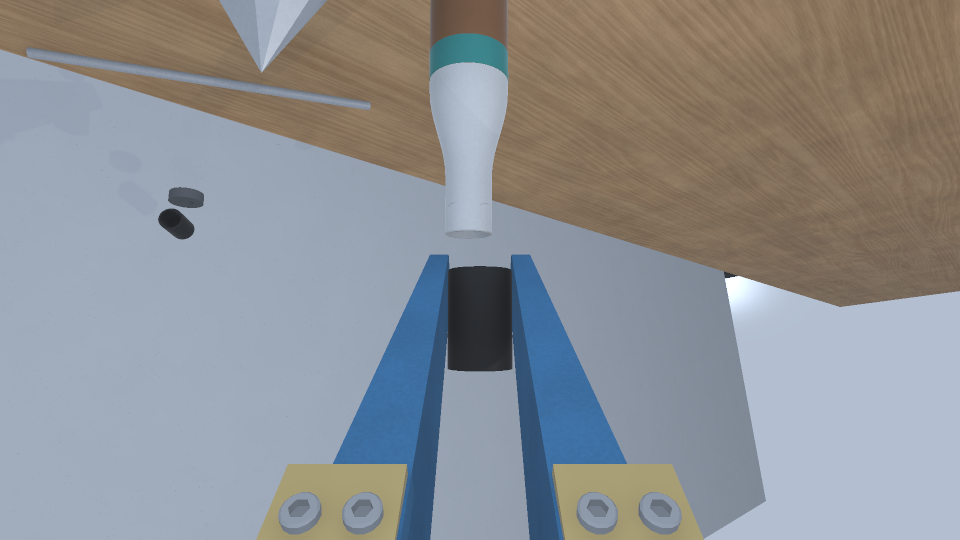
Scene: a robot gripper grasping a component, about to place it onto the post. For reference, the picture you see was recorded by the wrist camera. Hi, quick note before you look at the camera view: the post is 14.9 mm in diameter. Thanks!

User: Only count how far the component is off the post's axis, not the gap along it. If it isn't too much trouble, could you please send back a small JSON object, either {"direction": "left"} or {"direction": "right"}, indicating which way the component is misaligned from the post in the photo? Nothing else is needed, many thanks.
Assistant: {"direction": "right"}

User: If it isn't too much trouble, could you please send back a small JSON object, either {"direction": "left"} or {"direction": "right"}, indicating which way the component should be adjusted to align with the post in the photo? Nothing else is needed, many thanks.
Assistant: {"direction": "left"}

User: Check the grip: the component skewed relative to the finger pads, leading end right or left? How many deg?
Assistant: 0.0°

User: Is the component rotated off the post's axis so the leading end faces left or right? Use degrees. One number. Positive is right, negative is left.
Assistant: 0.0
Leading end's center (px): (479, 269)
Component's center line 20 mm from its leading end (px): (479, 333)
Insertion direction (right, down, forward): [0.00, -0.99, 0.11]
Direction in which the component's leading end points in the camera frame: [0.00, -0.99, 0.11]
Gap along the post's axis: 11 mm
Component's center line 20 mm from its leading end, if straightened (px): (479, 333)
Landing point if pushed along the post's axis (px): (479, 234)
